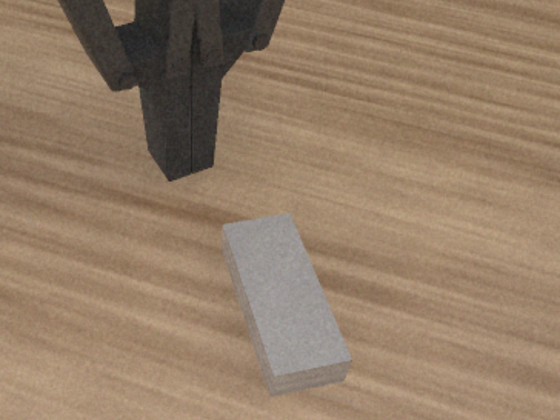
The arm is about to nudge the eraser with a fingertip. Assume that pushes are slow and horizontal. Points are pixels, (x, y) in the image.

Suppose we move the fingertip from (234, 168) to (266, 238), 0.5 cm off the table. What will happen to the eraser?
It slides along with almost no turn.
